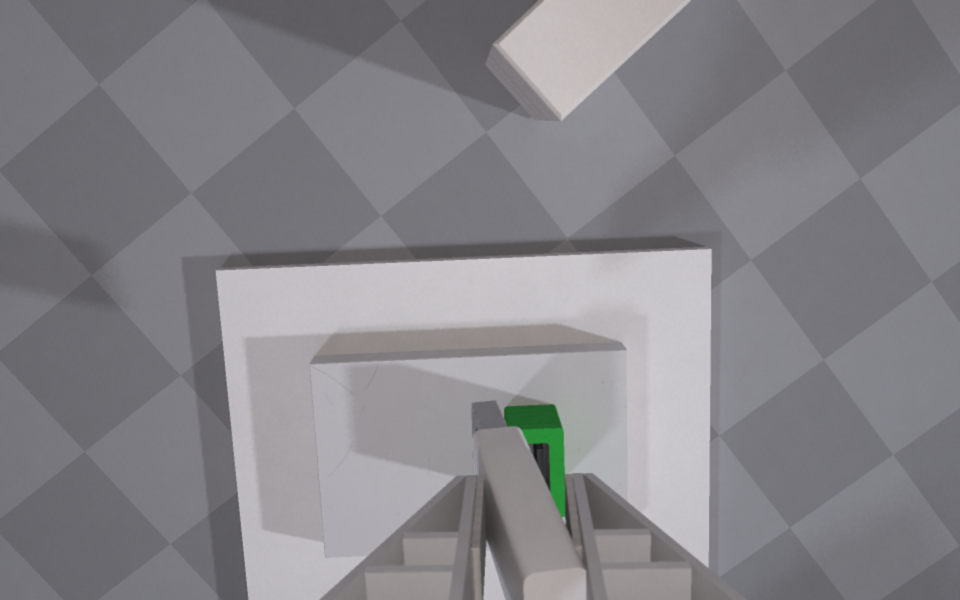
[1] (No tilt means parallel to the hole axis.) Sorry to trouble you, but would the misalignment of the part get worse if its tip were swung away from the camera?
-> No
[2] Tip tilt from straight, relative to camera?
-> 9° toward the camera.
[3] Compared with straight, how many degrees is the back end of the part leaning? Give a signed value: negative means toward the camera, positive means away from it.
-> +9°
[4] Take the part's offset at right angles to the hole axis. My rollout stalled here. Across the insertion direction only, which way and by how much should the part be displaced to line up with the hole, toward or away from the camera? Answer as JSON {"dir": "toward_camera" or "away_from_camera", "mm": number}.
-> {"dir": "away_from_camera", "mm": 13.9}
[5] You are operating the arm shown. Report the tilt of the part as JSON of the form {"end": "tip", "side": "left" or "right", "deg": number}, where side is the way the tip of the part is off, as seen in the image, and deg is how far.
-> {"end": "tip", "side": "left", "deg": 8}
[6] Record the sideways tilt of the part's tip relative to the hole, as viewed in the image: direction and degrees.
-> Left, 8°
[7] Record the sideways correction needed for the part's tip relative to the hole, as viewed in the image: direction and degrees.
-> Right, 8°
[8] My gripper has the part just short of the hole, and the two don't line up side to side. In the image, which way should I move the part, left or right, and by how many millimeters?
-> Right, 8.5 mm
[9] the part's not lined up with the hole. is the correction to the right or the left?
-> to the right
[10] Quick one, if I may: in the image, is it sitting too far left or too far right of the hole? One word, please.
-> left
